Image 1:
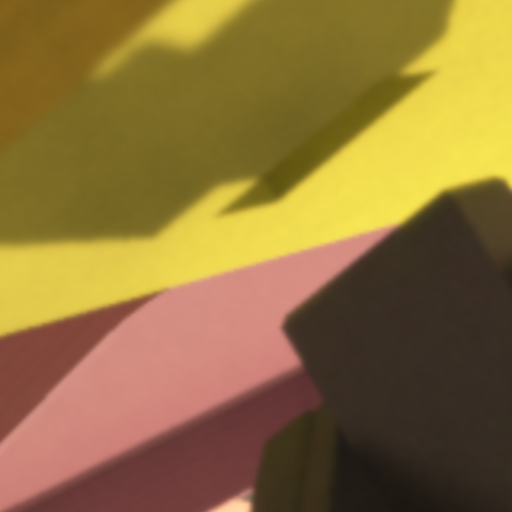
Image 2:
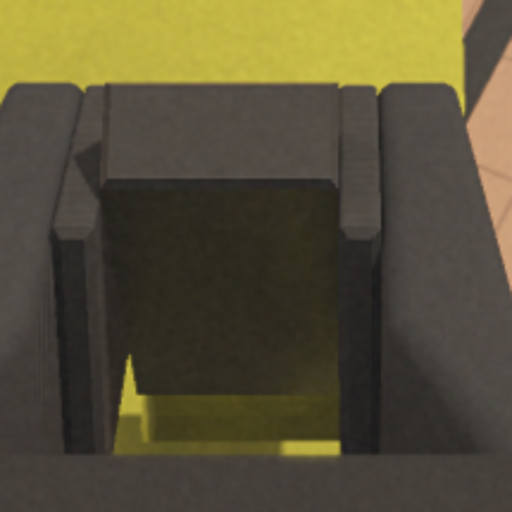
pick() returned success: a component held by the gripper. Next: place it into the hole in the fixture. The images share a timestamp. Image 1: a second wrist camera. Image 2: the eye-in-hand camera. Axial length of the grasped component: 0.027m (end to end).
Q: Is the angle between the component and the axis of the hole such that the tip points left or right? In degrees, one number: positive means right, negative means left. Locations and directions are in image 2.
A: 0
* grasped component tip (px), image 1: (389, 245)
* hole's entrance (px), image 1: (327, 143)
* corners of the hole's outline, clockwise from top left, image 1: (210, 218), (381, 78), (440, 69), (277, 202)
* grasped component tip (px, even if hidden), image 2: (239, 350)
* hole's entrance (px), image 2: (242, 393)
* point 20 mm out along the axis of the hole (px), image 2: (229, 248)
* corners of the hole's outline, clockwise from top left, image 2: (144, 344), (341, 344), (341, 442), (140, 442)
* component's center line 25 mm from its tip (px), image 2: (221, 149)
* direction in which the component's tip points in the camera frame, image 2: [0.00, 0.44, 0.90]
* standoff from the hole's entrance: 6 mm
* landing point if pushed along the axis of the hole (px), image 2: (243, 392)
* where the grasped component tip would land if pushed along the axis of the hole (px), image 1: (326, 143)
